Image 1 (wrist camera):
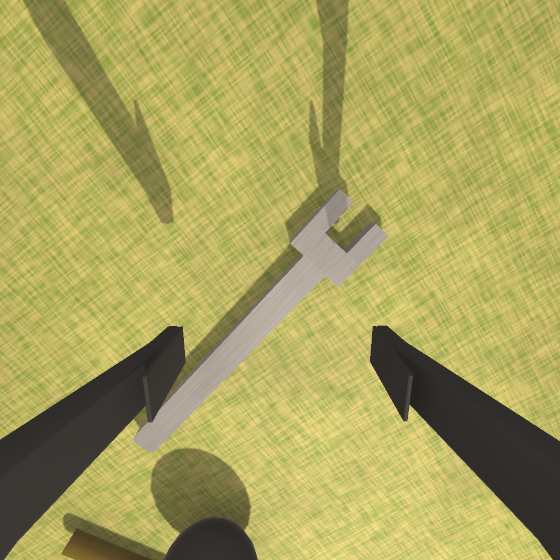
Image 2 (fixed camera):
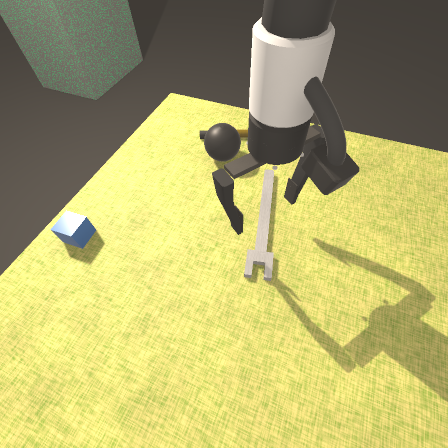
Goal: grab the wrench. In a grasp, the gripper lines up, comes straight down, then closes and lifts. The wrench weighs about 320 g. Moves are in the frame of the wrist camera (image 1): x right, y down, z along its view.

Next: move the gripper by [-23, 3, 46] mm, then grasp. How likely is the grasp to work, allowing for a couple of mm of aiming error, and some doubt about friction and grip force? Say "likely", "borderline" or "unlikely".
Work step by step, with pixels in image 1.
Open fingertips: [169, 333] and [309, 332]
Their height above the table: 12 mm
Way in: clear.
Between the pads: nothing. They close 2 mm short of it.
Answer: unlikely
